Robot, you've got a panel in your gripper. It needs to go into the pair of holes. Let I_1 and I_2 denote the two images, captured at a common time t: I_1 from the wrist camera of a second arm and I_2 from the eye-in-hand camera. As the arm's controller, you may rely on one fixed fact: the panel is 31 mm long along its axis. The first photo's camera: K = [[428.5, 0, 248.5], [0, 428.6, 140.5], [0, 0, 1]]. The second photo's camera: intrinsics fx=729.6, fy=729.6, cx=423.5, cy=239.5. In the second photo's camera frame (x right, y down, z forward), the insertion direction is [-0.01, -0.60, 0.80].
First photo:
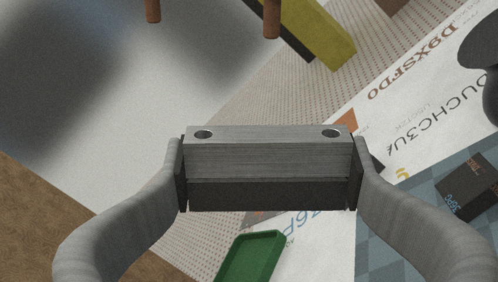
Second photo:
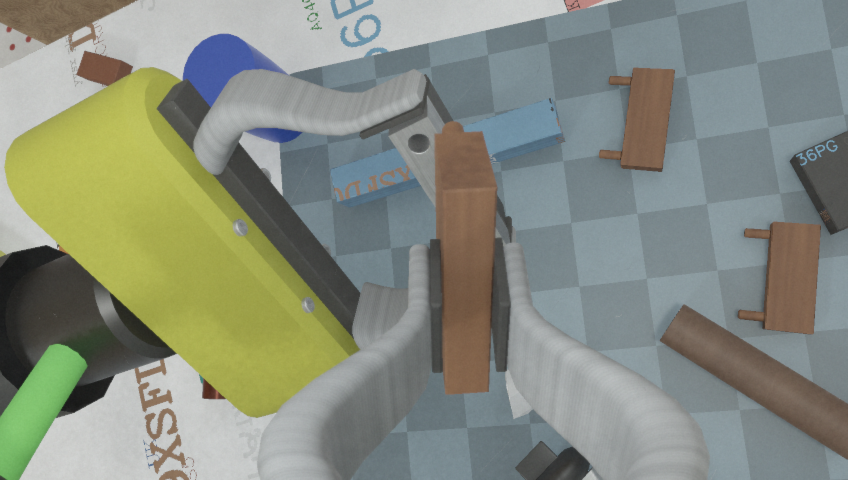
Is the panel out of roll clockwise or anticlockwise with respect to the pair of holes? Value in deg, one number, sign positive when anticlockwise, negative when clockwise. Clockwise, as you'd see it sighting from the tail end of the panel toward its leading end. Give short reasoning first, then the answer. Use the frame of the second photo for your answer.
Across its leading end, its midline runs from (442, 208) to (462, 207)
Matched to the pair of holes, that would run from (444, 212) to (461, 204)
So it's rolled about 27° clockwise
Answer: -27
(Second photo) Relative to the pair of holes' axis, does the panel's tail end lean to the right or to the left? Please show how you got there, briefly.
Leading end at (452, 208)
30 mm back along its center line: (467, 298)
If it were straight, that would be at (460, 299)
The difference has a component of 7.9 px to the right
At about 5.37 px/mm, that's 7.9 / 5.37 = 1.5 mm
Its tail end leans asin(1.5 / 30) = 3° that way, so its leading end points to the left
Answer: right
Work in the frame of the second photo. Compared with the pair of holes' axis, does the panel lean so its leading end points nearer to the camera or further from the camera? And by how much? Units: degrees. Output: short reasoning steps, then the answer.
Leading end at (452, 208)
30 mm back along its center line: (467, 298)
If it were straight, that would be at (460, 299)
The difference has a component of 0.2 px nearer to the camera
At about 4.02 px/mm, that's 0.2 / 4.02 = 0.0 mm
Its tail end leans asin(0.0 / 30) = 0° that way
Answer: 0°
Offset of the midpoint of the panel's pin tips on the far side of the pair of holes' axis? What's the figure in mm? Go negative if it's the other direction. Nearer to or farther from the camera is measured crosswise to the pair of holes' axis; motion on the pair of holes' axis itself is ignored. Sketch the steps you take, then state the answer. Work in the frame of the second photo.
The second photo: leading end at (452, 208), pair of holes at (454, 199)
The first photo: leading end at (208, 29), pair of holes at (267, 133)
Let g be the gap along the axis, d the offset away from the second photo's camera, and s the offset to the right in the second photo
s ≈ -0.6 mm
In the second photo it looks 1.9 mm out along the axis: 0.56 g + 0.83 d = 1.9
In the first photo it looks 29.1 mm out along the axis: 0.88 g - 0.17 d + 0.45 s = 29.1
Solving: g = 29.9 mm, d = -17.9 mm
Answer: -17.9
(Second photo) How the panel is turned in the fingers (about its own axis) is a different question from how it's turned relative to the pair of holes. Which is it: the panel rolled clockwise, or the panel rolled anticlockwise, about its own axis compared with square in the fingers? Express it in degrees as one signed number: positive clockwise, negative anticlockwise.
0
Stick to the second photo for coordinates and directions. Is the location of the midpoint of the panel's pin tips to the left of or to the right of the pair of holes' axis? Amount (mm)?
0.6 mm left
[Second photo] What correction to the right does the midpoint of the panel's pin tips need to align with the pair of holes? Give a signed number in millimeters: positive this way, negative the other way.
0.6
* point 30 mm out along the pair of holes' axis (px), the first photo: (268, 35)
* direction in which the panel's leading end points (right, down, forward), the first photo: [-0.01, 0.89, 0.46]
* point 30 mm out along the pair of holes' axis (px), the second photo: (460, 270)
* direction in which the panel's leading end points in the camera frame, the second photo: [-0.06, -0.60, 0.80]
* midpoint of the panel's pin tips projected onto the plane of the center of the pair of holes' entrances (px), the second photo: (447, 141)
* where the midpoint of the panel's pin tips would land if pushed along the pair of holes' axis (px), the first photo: (214, 124)
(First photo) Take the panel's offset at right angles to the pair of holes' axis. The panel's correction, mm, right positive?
16.4 mm
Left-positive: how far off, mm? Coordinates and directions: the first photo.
16.4 mm
